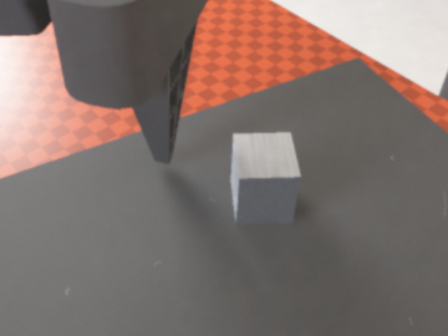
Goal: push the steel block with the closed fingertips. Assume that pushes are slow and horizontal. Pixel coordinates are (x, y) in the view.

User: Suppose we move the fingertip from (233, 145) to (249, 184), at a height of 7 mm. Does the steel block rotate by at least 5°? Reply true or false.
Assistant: true
